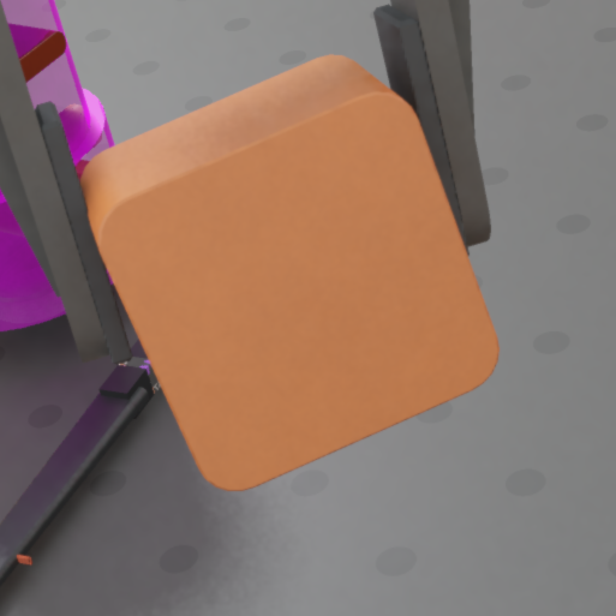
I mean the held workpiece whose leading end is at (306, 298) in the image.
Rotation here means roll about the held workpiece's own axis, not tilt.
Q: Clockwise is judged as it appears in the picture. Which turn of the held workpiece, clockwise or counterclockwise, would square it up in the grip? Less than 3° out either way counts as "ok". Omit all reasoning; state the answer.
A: clockwise
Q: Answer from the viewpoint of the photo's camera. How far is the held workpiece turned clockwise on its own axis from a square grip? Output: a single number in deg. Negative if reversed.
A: -7
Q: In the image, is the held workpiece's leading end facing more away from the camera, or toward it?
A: toward
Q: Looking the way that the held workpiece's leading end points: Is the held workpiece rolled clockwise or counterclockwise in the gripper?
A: clockwise
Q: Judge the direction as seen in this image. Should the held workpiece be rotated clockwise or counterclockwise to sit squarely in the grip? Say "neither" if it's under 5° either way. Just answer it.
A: clockwise
